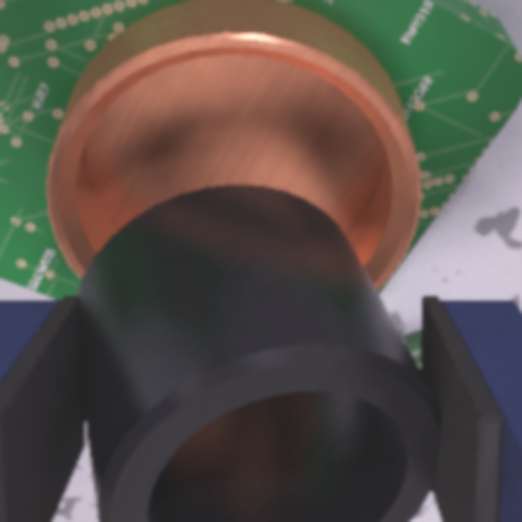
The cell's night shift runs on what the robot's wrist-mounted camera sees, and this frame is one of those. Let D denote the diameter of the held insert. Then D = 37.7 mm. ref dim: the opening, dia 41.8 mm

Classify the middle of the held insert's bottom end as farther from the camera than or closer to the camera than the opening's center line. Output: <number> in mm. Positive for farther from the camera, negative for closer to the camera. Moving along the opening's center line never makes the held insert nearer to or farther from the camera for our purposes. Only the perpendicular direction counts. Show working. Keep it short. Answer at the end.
Leading end at (220, 308), opening at (235, 207)
Gap along the axis ≈ 7.6 mm
Pushed straight in, it lands at (221, 273)
Its miss has a component of 65.5 px farther from the camera
Scale that way ≈ 6.13 px/mm
Offset = 65.5 / 6.13 = 10.7 mm
Final answer: 10.7

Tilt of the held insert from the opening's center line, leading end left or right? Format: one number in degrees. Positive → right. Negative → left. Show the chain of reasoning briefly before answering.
Leading end at (220, 308)
30 mm back along its center line: (279, 486)
If it were straight, that would be at (213, 493)
The difference has a component of 65.7 px right
At about 9.61 px/mm, that's 65.7 / 9.61 = 6.8 mm
Its back end leans asin(6.8 / 30) = 13° that way, so its leading end points left
Final answer: -13

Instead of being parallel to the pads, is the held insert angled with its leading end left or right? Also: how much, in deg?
15° left
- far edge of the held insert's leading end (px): (218, 414)
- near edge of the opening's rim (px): (239, 62)
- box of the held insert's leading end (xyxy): [72, 184, 357, 416]
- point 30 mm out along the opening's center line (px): (232, 365)
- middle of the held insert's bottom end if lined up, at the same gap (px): (234, 241)
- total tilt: 13°
